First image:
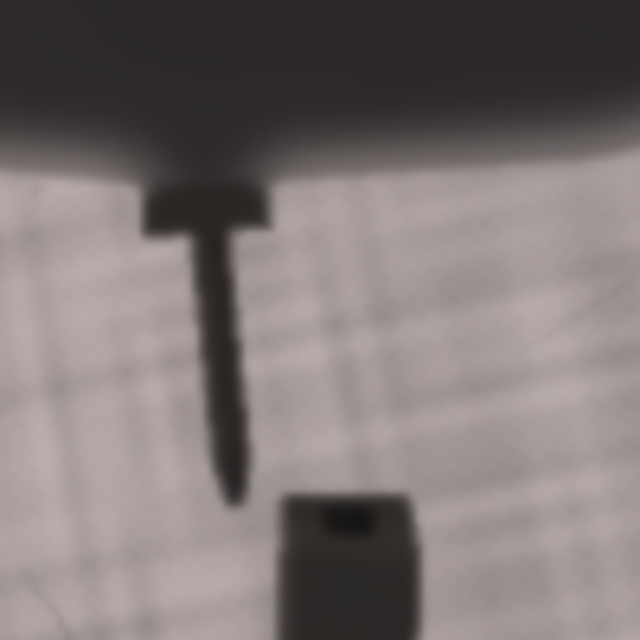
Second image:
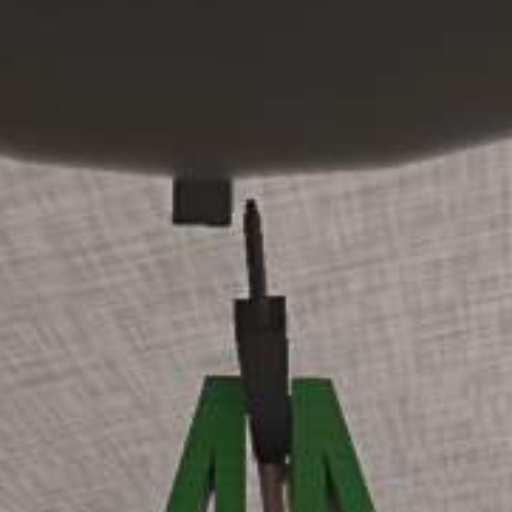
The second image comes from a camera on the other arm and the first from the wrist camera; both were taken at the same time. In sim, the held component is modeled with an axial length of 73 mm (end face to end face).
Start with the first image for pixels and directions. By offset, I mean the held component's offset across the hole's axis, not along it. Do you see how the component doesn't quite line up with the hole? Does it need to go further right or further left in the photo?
It needs to go further right.
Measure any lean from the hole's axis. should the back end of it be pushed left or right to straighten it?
right
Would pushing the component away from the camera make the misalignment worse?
Yes
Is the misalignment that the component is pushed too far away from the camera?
Yes
